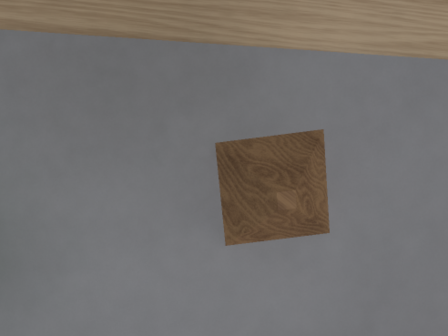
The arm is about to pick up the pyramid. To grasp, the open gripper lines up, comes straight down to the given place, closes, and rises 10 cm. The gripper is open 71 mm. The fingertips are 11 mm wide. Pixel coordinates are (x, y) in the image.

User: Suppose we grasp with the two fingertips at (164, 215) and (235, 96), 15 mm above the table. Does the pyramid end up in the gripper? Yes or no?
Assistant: No
